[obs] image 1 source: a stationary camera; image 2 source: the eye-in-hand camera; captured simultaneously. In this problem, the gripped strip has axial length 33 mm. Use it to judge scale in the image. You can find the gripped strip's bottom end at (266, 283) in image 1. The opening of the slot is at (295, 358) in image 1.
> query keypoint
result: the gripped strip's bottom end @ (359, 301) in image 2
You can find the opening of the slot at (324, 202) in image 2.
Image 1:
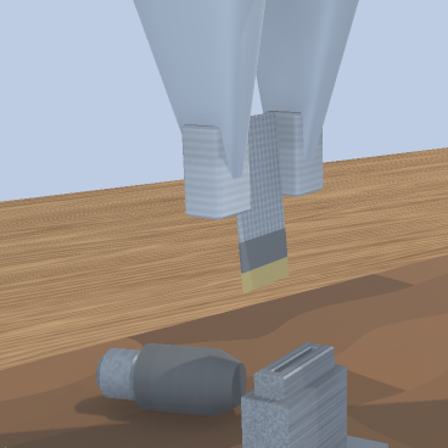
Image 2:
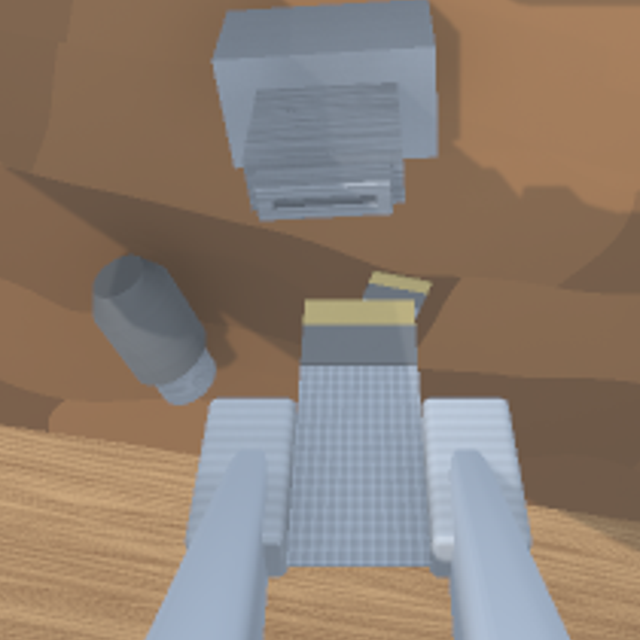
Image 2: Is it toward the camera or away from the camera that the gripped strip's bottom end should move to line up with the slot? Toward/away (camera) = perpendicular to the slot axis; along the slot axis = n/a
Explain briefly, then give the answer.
Image 2: tip at (359, 301), slot at (324, 202)
Image 1: tip at (266, 283), slot at (295, 358)
Let g be the gap along the axis, d the offset away from image 2's camera, and s the offset to the right in image 2
s ≈ 5.8 mm
In image 2 it looks 13.5 mm out along the axis: 0.68 g + 0.73 d - 0.03 s = 13.5
In image 1 it looks 15.1 mm out along the axis: 0.94 g + 0.2 d - 0.27 s = 15.1
Solving: g = 17.1 mm, d = 2.8 mm
Answer: toward

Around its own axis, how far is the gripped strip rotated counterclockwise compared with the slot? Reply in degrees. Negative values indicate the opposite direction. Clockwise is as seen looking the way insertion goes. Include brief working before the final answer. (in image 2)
Across its tip, its midline runs from (305, 301) to (413, 301)
Matched to the slot, that would run from (306, 304) to (413, 299)
So it's rolled about 4° clockwise
Answer: -4

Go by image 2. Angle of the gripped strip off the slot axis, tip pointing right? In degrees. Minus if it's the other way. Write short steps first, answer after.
Tip at (359, 301)
30 mm back along its center line: (358, 531)
If it were straight, that would be at (358, 522)
The difference has a component of 0.8 px right
At about 9.16 px/mm, that's 0.8 / 9.16 = 0.1 mm
Its rear end leans asin(0.1 / 30) = 0° that way
Answer: 0

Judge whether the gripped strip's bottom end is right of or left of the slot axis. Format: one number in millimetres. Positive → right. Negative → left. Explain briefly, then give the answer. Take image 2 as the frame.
Tip at (359, 301), slot at (324, 202)
Gap along the axis ≈ 17.2 mm
Pushed straight in, it lands at (359, 216)
Its miss has a component of 36.2 px right
Scale that way ≈ 6.28 px/mm
Offset = 36.2 / 6.28 = 5.8 mm
Answer: 5.8

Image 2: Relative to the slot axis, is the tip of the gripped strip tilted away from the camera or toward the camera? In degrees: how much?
4° toward

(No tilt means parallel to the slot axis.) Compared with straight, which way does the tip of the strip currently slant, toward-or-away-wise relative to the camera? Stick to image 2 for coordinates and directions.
Toward the camera

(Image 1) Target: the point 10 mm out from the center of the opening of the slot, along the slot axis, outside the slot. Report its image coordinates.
(294, 313)

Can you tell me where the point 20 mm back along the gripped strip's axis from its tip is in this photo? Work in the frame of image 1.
(258, 184)

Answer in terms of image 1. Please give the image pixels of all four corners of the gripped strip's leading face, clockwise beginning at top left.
(243, 292), (286, 275), (288, 275), (245, 293)

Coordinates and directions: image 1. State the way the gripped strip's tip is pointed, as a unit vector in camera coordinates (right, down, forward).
[0.07, 0.96, 0.25]

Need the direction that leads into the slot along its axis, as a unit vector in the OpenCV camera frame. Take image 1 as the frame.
[0.01, 0.96, 0.29]

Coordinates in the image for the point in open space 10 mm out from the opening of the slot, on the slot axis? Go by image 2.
(321, 249)

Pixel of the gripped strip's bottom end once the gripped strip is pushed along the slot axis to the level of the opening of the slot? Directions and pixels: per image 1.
(268, 364)

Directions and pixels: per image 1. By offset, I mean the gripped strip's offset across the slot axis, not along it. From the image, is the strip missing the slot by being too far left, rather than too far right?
Yes

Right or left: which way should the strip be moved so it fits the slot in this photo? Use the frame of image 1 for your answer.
right
